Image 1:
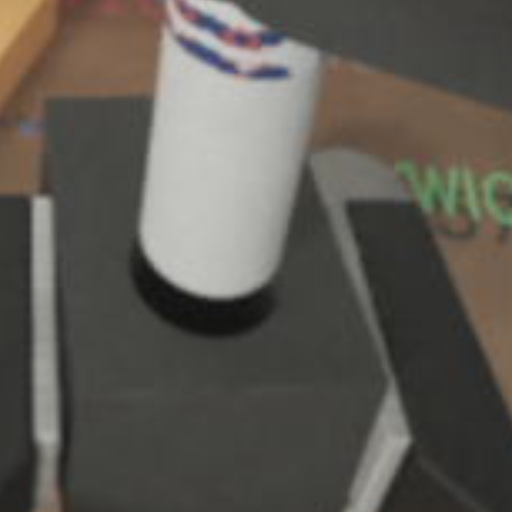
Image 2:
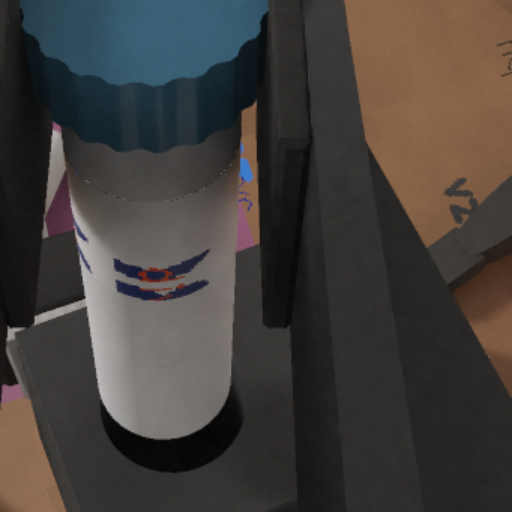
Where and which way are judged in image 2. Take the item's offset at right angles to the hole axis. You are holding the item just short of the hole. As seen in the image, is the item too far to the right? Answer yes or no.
No
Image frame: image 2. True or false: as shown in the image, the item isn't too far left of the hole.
False
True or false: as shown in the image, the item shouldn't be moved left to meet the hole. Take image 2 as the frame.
True
